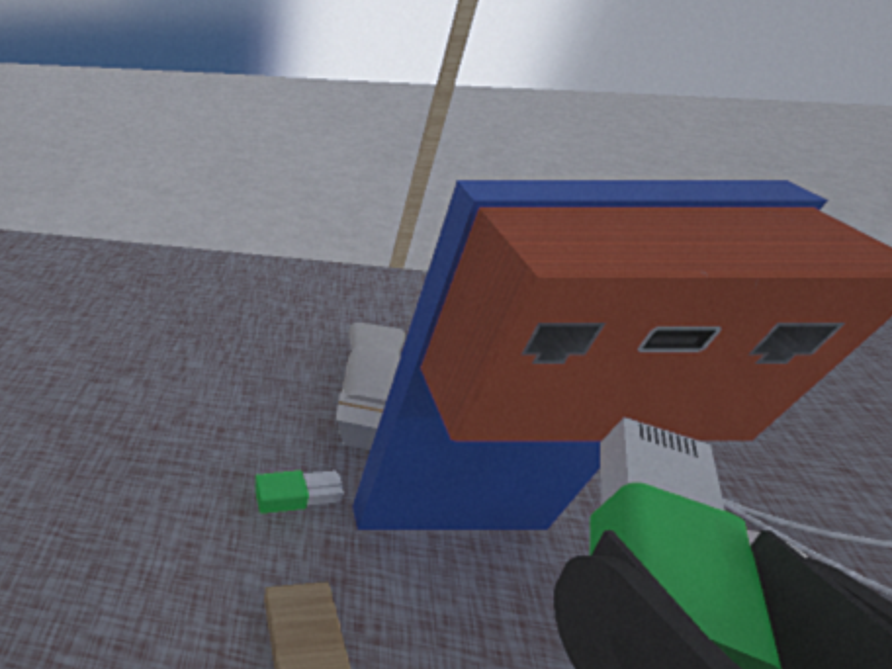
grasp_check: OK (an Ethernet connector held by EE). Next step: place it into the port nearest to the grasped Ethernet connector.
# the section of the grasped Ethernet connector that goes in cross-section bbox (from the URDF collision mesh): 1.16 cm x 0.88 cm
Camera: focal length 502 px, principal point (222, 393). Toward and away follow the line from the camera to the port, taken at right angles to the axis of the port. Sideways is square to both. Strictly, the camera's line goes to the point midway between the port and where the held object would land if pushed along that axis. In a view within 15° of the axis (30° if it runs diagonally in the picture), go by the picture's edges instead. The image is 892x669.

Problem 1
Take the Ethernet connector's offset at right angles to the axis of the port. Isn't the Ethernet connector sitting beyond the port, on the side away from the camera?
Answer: No
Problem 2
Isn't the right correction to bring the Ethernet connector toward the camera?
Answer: No
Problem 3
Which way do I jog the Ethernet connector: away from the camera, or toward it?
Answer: away
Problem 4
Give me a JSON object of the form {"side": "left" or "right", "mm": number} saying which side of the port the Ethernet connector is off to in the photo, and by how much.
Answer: {"side": "right", "mm": 1.0}
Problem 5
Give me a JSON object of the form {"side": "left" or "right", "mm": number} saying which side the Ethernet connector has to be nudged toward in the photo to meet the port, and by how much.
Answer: {"side": "left", "mm": 1.0}
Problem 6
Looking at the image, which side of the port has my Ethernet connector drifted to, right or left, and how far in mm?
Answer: Right, 1.0 mm
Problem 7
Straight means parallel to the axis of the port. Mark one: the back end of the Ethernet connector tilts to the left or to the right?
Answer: left
